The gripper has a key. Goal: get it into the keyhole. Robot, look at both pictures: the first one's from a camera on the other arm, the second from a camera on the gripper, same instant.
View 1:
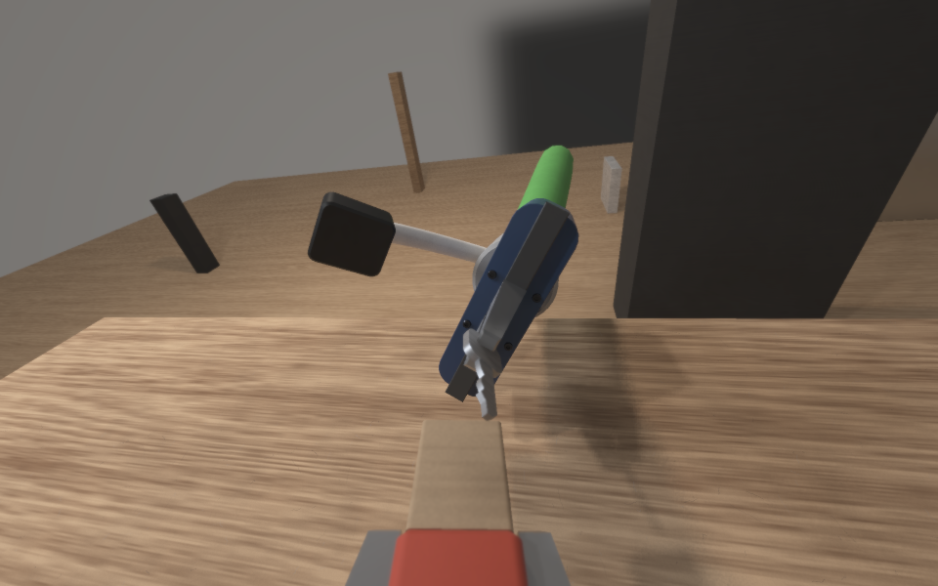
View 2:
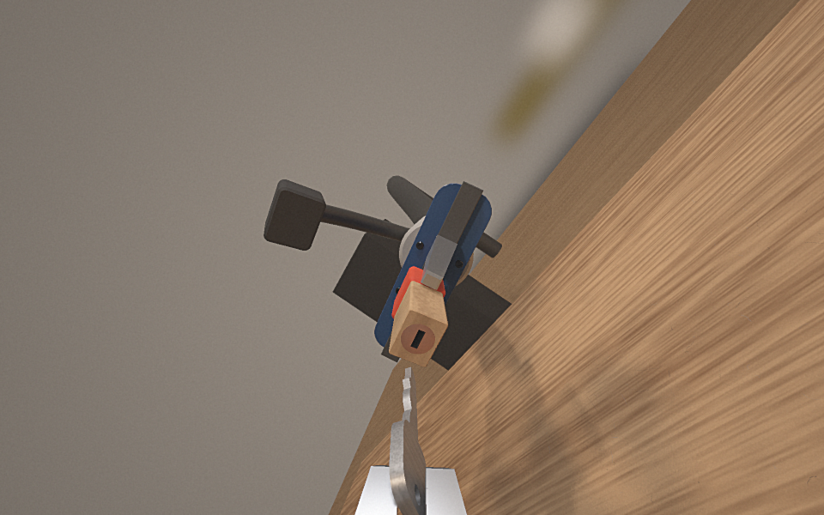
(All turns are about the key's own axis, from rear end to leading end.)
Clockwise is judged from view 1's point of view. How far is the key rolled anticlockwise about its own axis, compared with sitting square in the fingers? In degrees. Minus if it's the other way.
-20.6
